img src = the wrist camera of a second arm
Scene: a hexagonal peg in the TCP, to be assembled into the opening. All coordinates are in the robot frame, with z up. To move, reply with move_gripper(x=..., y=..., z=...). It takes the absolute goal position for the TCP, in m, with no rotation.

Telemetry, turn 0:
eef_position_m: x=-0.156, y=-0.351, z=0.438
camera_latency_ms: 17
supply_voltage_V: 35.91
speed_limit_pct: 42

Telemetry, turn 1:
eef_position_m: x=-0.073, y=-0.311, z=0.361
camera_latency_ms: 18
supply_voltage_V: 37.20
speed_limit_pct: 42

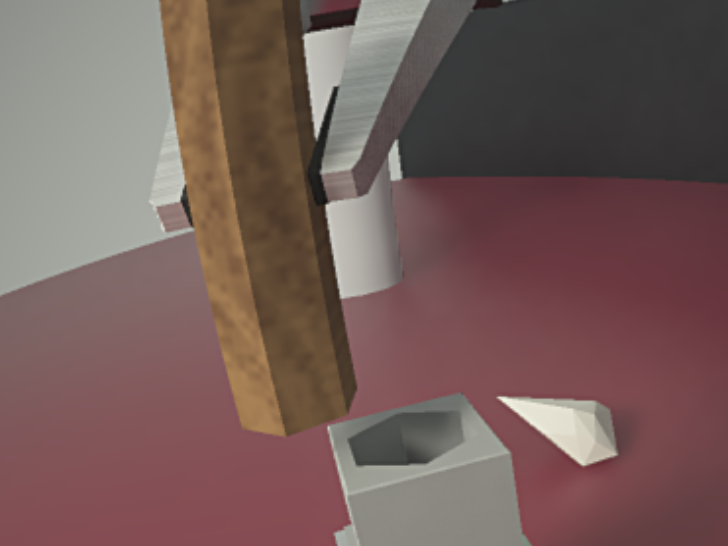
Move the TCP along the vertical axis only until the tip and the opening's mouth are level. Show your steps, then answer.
Now at x=-0.073, y=-0.311, z=0.361
Move by x=0.000, y=0.000, z=-0.011
x: -0.073 + 0.000 = -0.073
y: -0.311 + 0.000 = -0.311
z: 0.361 - 0.011 = 0.350
Answer: move_gripper(x=-0.073, y=-0.311, z=0.350)

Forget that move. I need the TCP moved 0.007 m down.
move_gripper(x=-0.073, y=-0.311, z=0.354)

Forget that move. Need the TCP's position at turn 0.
x=-0.156, y=-0.351, z=0.438
